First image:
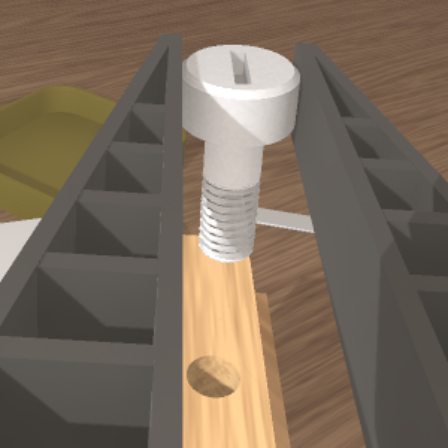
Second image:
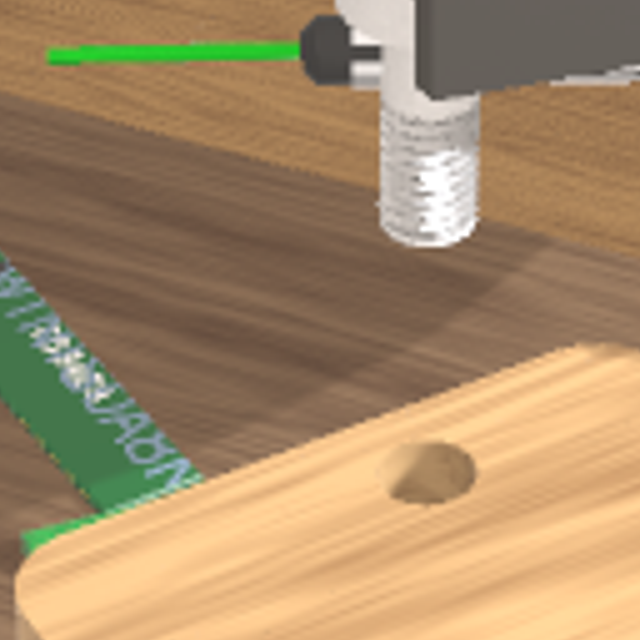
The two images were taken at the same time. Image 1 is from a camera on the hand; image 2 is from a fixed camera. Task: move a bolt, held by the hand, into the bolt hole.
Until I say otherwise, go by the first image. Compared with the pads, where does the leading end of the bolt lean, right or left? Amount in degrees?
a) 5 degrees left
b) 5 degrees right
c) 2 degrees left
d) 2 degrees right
d
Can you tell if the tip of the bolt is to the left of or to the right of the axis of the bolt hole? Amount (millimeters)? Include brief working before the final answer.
Leading end at (226, 246), bolt hole at (213, 376)
Gap along the axis ≈ 31.6 mm
Pushed straight in, it lands at (210, 375)
Its miss has a component of 3.3 px left
Scale that way ≈ 5.11 px/mm
Offset = 3.3 / 5.11 = 0.6 mm
=> left, 0.6 mm
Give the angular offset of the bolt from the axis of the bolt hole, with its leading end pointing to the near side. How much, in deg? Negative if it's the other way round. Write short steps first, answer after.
Leading end at (226, 246)
30 mm back along its center line: (237, 96)
If it were straight, that would be at (244, 95)
The difference has a component of 1.1 px to the near side
At about 2.73 px/mm, that's 1.1 / 2.73 = 0.4 mm
Its rear end leans asin(0.4 / 30) = 1° that way, so its leading end points to the far side
=> -1
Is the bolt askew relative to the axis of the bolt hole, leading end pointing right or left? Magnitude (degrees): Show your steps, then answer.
Leading end at (226, 246)
30 mm back along its center line: (237, 96)
If it were straight, that would be at (244, 95)
The difference has a component of 6.9 px left
At about 6.26 px/mm, that's 6.9 / 6.26 = 1.1 mm
Its rear end leans asin(1.1 / 30) = 2° that way, so its leading end points right
=> right, 2 degrees
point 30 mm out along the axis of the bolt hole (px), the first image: (228, 253)
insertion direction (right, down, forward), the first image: [-0.07, 0.90, 0.44]
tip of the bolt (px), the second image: (427, 219)
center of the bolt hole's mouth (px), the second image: (426, 472)
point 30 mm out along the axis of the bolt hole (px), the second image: (424, 230)
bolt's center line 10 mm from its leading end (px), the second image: (429, 136)
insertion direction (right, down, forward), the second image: [-0.01, 0.89, 0.46]
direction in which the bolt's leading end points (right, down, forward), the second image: [-0.03, 0.87, 0.49]
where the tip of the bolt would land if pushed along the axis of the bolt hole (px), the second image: (428, 475)
